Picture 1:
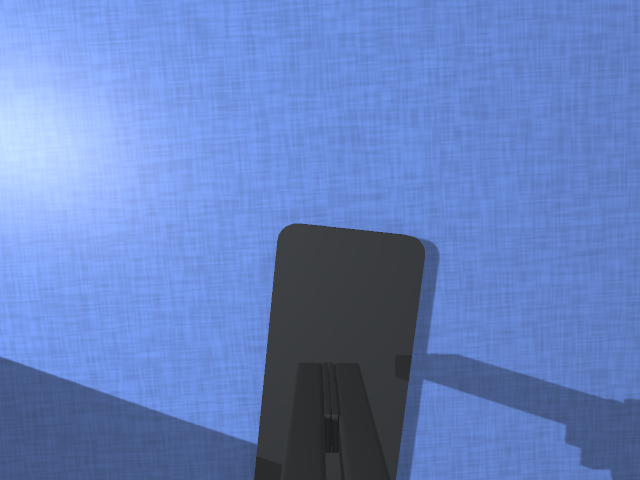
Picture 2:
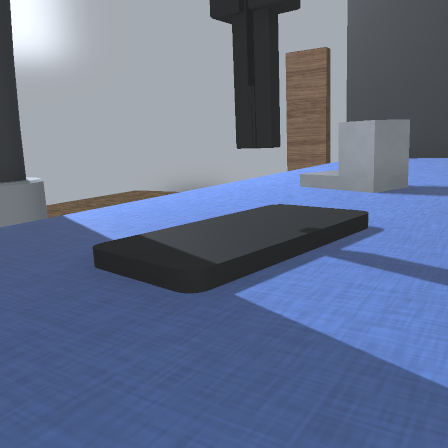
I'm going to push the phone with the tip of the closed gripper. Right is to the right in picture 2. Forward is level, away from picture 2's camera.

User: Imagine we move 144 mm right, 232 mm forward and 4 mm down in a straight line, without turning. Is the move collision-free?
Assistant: No.
